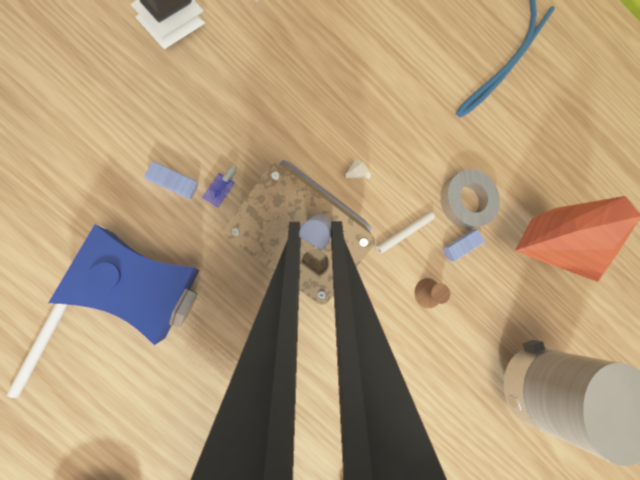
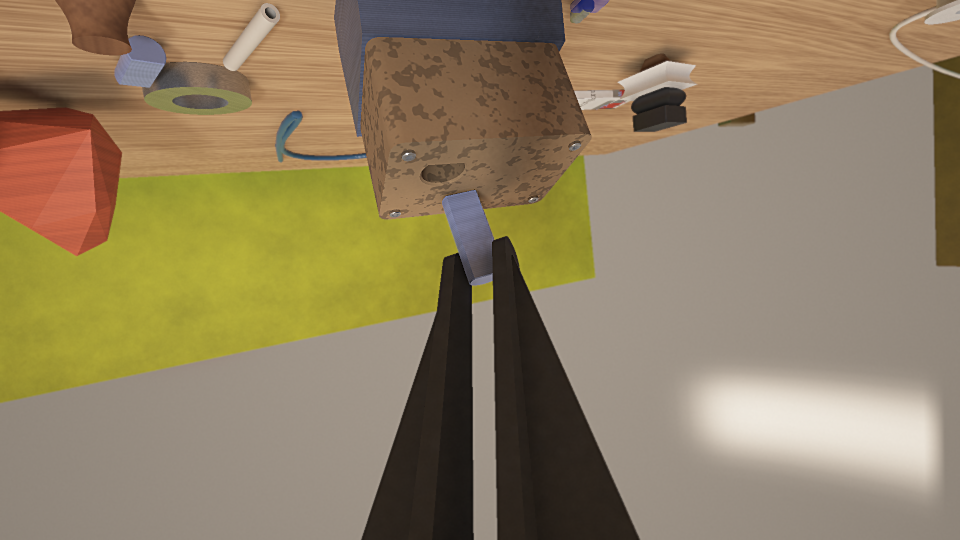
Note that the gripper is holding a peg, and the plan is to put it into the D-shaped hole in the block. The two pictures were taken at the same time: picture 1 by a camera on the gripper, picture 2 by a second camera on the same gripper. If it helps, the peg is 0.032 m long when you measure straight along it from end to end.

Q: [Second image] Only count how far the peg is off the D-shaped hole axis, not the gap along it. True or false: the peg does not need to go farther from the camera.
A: True

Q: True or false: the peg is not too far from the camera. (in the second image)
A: False

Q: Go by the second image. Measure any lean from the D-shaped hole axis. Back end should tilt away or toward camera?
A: toward

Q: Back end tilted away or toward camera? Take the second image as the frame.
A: away

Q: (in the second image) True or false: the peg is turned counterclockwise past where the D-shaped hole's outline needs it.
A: True

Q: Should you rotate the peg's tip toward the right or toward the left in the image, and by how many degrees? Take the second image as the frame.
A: Toward the right, 4°

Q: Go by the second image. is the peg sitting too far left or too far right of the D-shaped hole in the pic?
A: too far right

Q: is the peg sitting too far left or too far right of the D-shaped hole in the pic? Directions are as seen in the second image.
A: too far right

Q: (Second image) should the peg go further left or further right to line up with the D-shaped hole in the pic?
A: further left
